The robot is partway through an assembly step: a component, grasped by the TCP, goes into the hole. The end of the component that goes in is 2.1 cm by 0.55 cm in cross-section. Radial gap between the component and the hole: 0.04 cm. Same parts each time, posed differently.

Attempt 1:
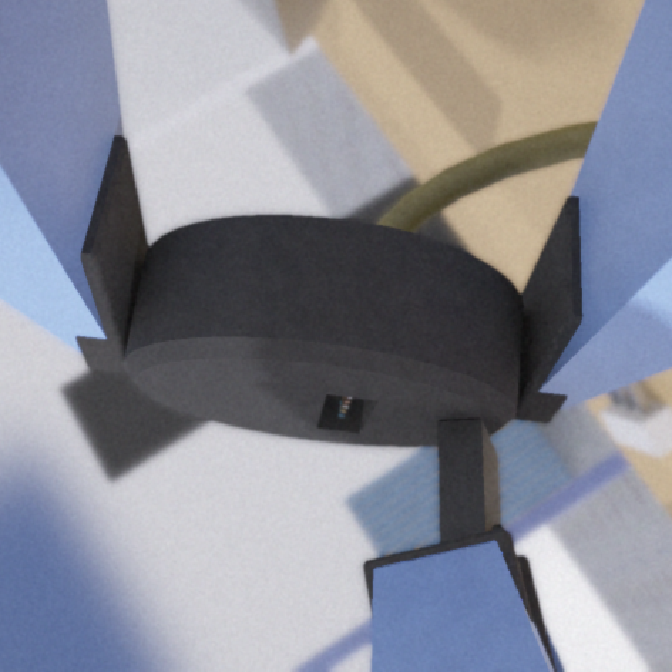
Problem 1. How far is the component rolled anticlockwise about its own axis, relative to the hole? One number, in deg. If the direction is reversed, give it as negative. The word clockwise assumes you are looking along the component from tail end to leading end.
20
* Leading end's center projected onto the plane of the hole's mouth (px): [470, 433]

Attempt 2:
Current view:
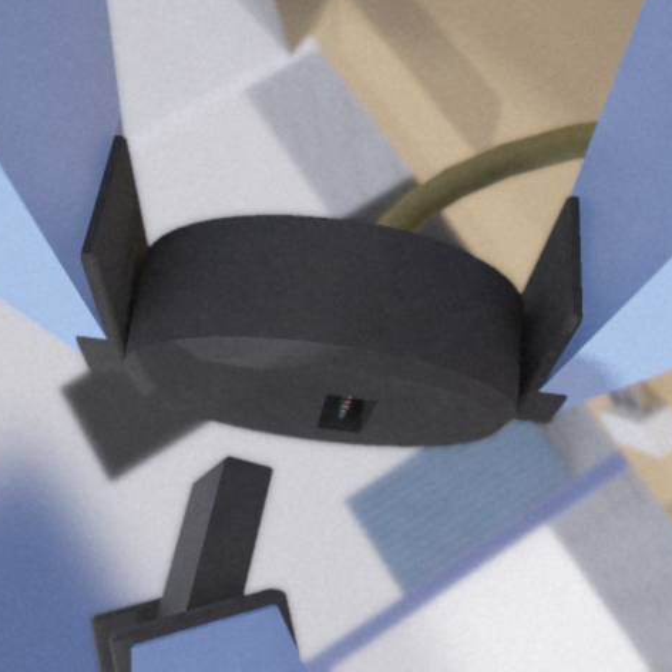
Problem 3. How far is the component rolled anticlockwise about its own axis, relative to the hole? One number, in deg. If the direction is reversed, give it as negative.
-14
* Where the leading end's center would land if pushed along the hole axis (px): [243, 389]

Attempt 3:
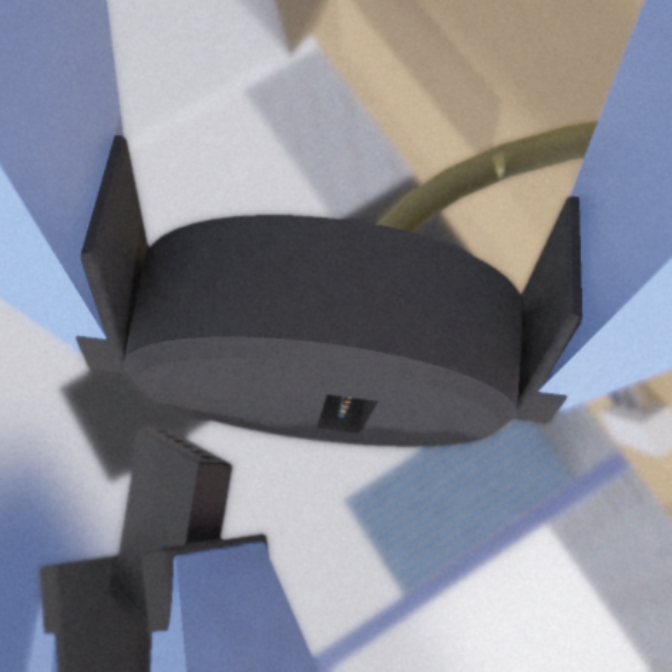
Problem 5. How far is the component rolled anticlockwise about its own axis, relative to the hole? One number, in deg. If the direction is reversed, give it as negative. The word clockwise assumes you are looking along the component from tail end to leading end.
-33
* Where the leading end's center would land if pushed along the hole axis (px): [188, 418]

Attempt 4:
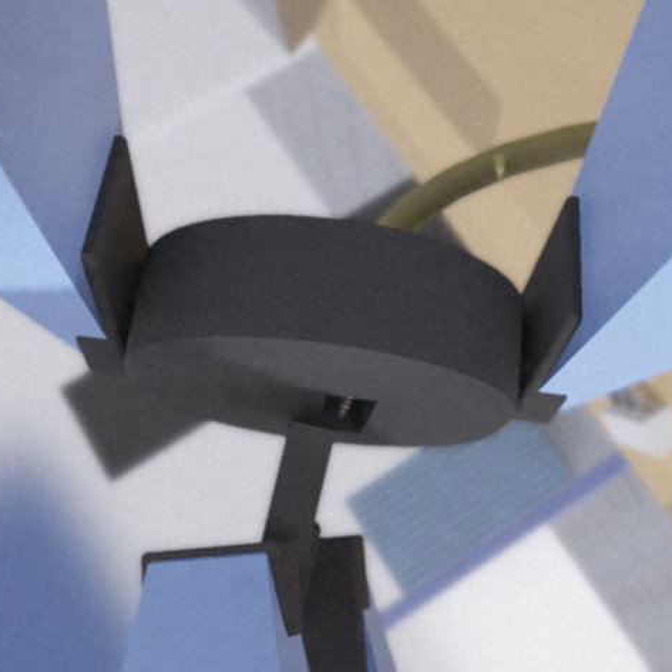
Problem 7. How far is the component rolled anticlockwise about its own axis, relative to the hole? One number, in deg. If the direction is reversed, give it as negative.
-1
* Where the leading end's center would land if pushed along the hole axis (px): [313, 406]

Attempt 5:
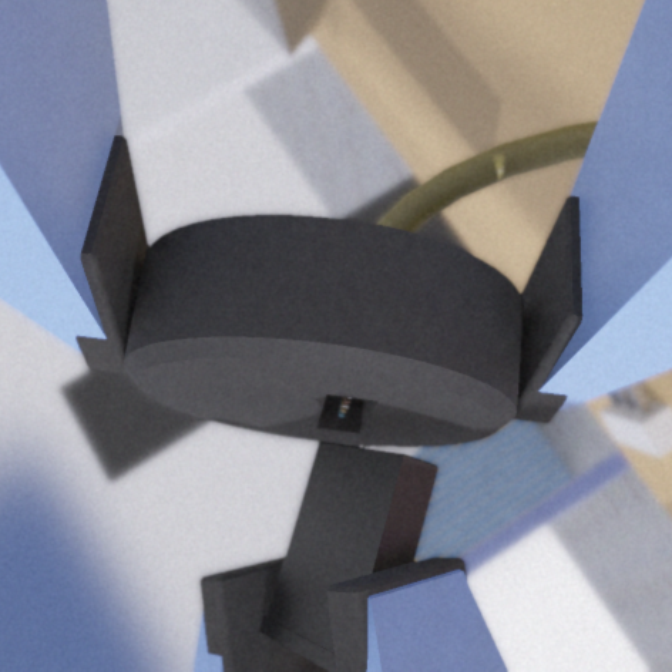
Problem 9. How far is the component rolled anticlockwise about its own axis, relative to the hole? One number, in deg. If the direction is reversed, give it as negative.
-28
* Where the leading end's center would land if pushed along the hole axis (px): [379, 419]

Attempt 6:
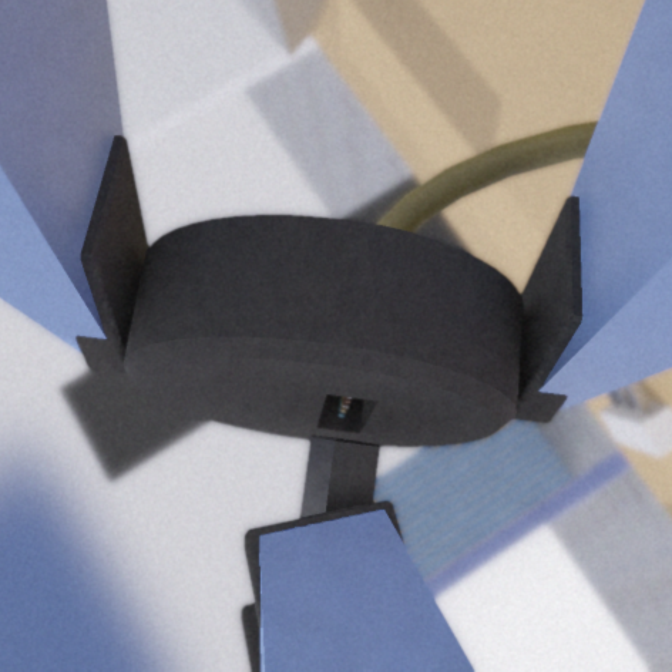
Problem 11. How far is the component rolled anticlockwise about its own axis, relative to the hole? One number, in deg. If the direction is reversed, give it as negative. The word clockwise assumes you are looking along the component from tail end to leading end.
-7
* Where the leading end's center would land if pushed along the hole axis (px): [345, 412]

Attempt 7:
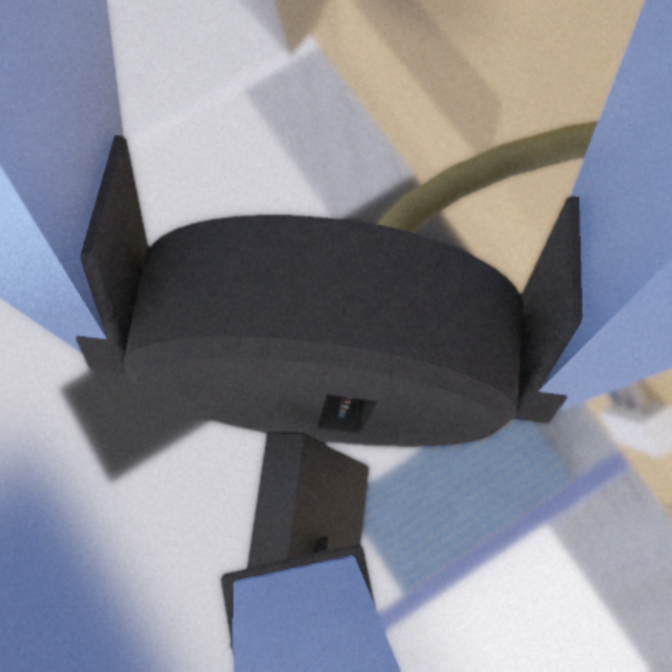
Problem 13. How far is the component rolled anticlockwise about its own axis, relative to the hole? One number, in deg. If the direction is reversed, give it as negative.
30
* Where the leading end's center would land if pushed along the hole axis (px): [325, 422]

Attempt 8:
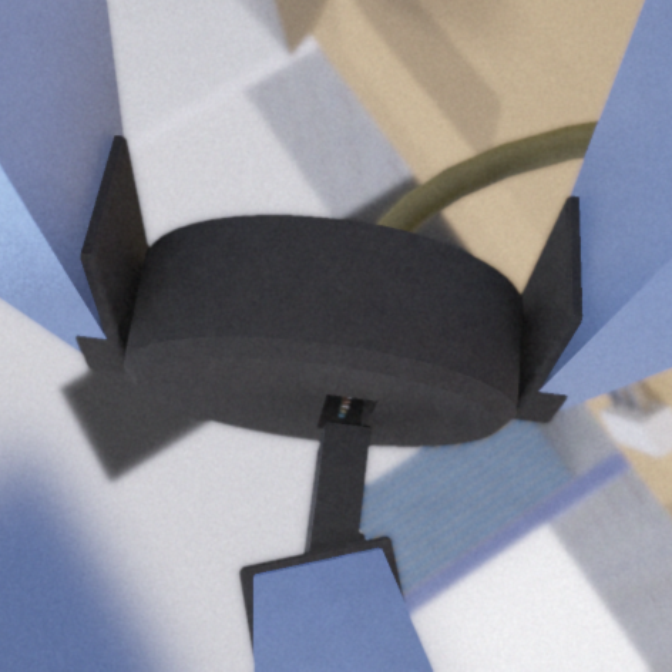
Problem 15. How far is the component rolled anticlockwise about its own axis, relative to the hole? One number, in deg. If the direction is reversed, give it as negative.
0
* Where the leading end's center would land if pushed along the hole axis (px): [344, 415]
